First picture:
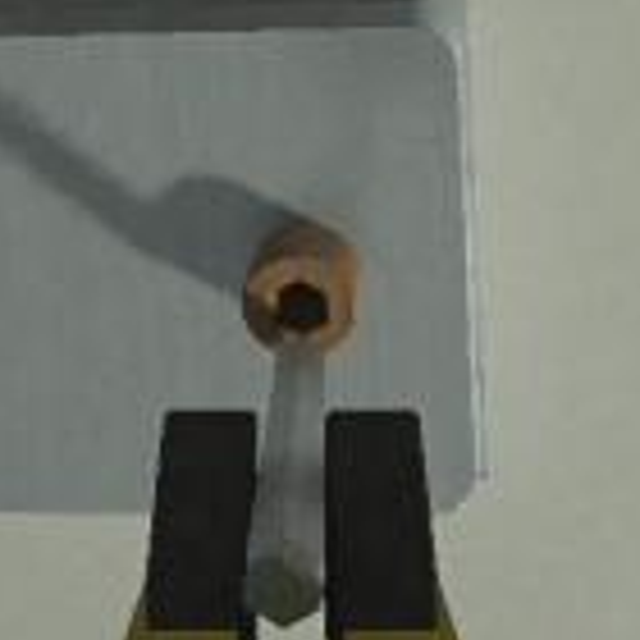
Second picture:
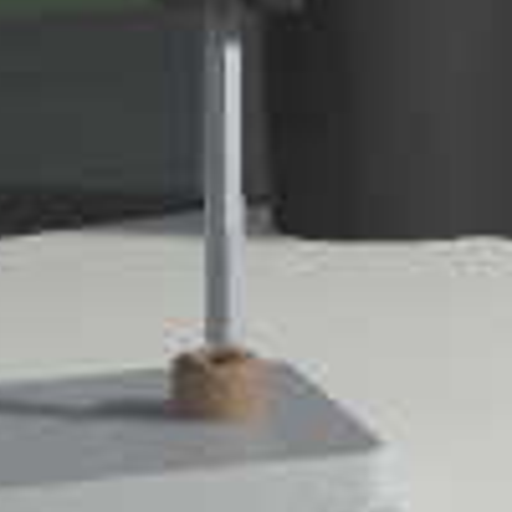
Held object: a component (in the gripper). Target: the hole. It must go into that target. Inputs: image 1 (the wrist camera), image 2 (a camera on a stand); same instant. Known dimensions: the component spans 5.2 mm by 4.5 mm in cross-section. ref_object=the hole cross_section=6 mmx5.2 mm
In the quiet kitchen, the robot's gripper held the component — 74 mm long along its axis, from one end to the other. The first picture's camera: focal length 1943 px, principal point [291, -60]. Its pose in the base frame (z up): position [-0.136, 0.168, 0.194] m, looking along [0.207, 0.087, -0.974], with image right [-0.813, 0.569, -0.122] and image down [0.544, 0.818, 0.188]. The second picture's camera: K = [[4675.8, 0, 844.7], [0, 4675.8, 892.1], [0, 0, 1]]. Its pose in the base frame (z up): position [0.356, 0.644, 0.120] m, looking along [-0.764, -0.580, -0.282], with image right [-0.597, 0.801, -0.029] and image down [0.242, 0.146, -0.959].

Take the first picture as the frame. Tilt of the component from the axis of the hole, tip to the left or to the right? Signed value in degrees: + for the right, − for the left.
-1
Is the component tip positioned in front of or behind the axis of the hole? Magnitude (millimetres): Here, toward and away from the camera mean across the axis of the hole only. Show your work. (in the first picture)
The first picture: tip at [300, 362], hole at [298, 308]
The second picture: tip at [223, 345], hole at [214, 357]
Let g be the gap along the axis, d the offset away from the first picture's camera, and s the offset to the right in the first picture
s ≈ 1.5 mm
In the first picture it looks 4.9 mm out along the axis: 0.45 g + 0.89 d - 0.01 s = 4.9
In the second picture it looks 1.5 mm out along the axis: 0.97 g - 0.24 d - 0.01 s = 1.5
Solving: g = 2.6 mm, d = 4.2 mm
Final answer: 4.2 mm behind
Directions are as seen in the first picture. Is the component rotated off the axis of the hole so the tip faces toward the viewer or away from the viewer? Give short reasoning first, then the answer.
If it were straight, the component would be seen about 28° from end-on
It's seen about 10° from end-on
Its rear end leans 28 - 10 = 18° toward the viewer, so its tip points away from the viewer
Final answer: away
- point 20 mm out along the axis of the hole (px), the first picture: [272, 410]
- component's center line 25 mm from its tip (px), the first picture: [296, 414]
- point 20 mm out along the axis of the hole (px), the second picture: [207, 206]
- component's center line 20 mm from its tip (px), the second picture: [222, 190]
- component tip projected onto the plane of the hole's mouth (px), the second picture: [224, 365]
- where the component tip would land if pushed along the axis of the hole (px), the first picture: [303, 350]
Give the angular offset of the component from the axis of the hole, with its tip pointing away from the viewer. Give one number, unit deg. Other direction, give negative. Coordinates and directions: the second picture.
-18
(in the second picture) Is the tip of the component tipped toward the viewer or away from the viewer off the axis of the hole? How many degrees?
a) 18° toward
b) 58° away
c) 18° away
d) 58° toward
a
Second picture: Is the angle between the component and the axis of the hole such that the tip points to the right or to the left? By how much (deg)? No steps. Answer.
2° left
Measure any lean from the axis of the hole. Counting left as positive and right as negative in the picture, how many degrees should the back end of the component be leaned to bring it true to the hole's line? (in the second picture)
2°
